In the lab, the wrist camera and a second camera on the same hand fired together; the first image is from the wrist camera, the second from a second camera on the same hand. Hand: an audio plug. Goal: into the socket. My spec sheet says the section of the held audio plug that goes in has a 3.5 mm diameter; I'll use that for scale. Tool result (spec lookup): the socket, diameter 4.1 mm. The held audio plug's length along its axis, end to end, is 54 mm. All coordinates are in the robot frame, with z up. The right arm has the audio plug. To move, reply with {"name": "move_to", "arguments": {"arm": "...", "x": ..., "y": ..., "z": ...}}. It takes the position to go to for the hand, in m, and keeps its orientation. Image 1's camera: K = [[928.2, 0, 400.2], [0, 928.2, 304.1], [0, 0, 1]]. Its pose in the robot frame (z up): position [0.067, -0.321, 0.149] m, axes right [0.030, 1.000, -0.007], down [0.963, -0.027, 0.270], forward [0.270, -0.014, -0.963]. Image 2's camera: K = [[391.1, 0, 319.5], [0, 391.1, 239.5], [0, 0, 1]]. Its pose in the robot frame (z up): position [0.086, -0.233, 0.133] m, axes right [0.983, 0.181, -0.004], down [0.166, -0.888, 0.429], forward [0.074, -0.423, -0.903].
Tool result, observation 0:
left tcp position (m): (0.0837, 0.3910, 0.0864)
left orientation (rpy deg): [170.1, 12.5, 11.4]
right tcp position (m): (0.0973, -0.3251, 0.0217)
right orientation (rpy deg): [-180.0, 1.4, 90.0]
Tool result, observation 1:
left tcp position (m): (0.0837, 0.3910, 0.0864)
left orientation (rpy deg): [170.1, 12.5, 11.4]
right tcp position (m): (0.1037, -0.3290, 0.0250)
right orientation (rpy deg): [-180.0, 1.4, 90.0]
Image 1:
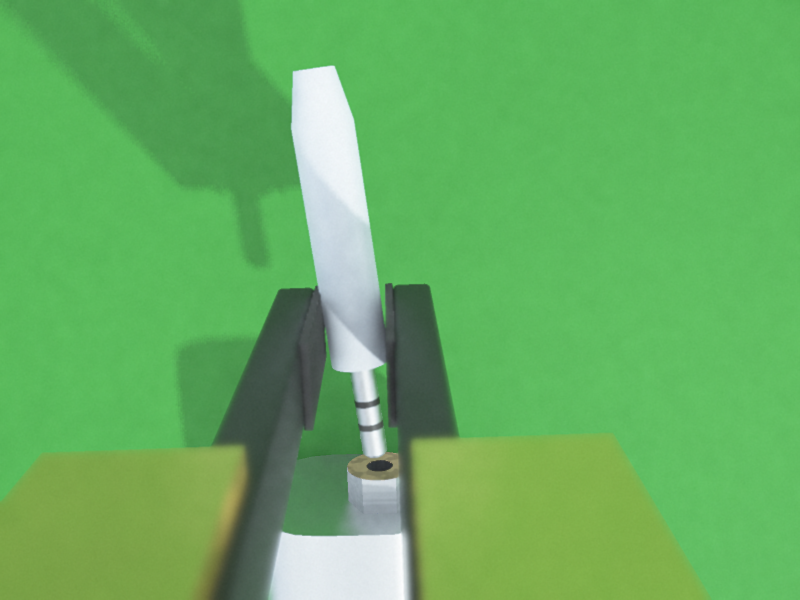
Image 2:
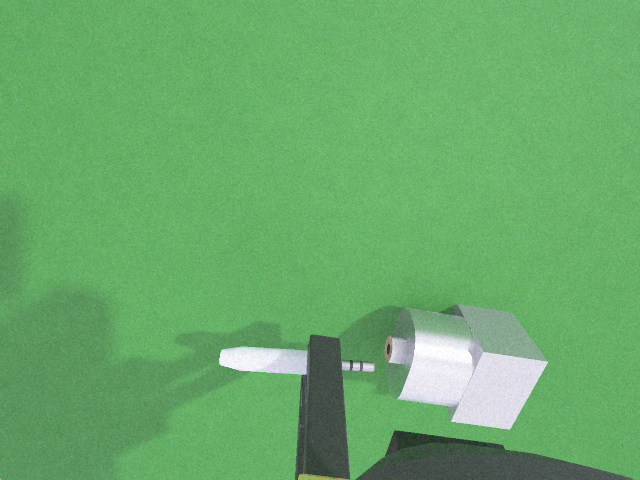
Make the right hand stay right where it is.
{"name": "move_to", "arguments": {"arm": "right", "x": 0.1037, "y": -0.3290, "z": 0.0250}}
